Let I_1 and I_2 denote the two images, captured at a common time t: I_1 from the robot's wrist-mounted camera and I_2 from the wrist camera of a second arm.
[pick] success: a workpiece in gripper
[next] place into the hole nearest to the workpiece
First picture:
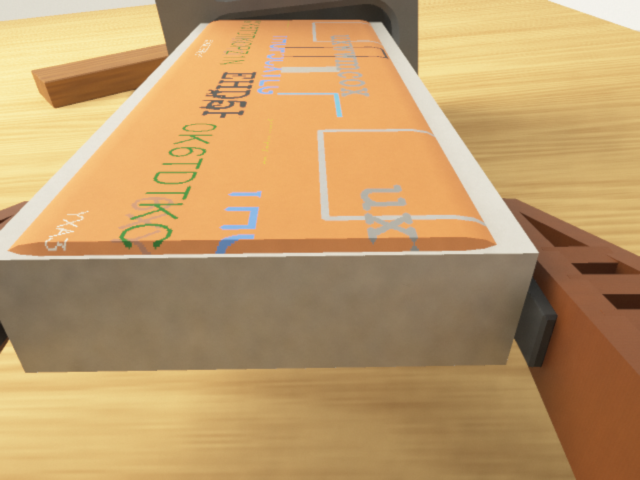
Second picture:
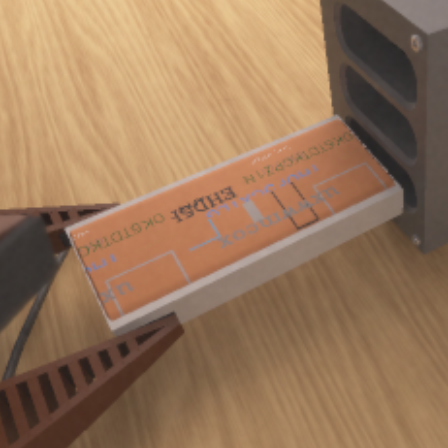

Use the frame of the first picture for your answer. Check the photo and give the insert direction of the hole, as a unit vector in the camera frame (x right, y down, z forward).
[-0.01, -0.52, 0.86]
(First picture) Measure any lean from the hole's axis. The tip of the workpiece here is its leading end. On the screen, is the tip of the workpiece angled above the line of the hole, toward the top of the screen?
Yes
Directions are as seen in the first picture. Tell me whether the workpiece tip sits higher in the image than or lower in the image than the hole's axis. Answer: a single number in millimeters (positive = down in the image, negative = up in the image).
0.5
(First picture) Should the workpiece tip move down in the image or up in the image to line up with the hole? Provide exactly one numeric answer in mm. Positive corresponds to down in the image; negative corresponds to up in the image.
-0.5
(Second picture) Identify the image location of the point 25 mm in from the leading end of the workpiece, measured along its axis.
(319, 184)
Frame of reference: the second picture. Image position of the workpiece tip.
(368, 162)
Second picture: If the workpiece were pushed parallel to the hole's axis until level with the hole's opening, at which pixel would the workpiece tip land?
(374, 159)
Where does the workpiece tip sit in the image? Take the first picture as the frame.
(290, 49)
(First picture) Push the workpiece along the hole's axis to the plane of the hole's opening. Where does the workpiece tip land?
(291, 48)
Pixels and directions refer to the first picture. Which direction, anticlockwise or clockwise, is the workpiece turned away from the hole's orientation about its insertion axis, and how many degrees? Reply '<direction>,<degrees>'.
clockwise,6
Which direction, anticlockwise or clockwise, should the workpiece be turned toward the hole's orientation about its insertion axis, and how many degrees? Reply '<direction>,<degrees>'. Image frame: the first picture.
anticlockwise,6
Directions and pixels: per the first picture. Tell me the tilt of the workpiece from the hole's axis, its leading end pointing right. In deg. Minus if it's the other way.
-1
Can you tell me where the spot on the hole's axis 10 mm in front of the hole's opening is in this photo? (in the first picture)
(300, 52)
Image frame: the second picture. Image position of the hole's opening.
(378, 163)
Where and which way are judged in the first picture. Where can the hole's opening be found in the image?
(301, 46)
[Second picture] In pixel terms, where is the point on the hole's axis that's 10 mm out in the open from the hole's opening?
(359, 171)
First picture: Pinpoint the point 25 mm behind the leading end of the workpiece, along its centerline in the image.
(288, 71)
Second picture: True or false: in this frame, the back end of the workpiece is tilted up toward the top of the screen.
False
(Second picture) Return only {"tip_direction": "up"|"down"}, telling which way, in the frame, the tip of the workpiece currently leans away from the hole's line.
{"tip_direction": "up"}
